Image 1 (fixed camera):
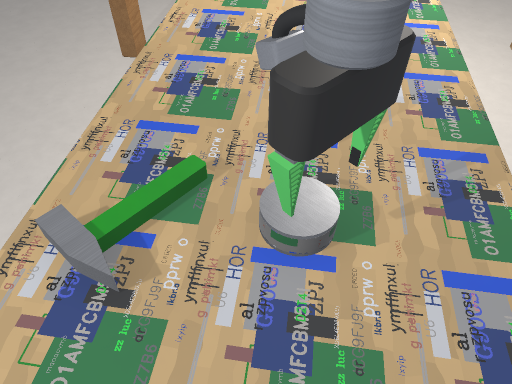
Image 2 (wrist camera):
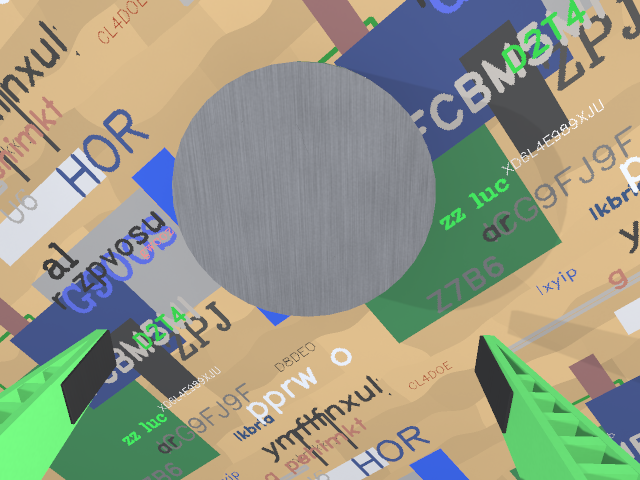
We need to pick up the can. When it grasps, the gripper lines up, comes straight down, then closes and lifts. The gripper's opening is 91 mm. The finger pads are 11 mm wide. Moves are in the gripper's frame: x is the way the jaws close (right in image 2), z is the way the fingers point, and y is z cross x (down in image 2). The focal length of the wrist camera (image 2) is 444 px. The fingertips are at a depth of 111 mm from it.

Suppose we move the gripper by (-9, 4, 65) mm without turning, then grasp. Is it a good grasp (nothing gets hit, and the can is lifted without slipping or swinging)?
No
